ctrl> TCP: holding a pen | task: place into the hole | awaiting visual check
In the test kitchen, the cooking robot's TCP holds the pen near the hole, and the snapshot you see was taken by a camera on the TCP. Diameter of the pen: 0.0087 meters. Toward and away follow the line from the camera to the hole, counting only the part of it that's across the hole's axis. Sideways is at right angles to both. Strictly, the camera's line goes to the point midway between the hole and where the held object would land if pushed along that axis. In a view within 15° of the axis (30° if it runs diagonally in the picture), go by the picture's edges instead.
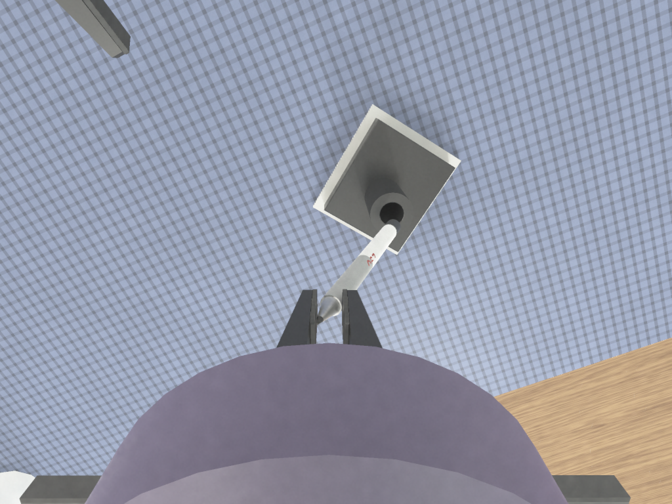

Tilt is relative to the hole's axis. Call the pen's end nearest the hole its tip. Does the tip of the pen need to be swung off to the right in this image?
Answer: No.
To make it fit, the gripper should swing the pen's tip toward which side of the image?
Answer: Left
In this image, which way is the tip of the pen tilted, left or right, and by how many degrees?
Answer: Right, 19 degrees
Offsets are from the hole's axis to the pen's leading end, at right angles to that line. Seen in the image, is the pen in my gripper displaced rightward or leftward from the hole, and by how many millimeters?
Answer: Leftward, 2 mm
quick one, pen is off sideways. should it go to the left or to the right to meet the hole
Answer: to the right
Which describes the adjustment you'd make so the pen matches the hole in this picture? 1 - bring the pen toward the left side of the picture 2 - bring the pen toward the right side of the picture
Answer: 2
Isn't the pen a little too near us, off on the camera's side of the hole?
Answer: No
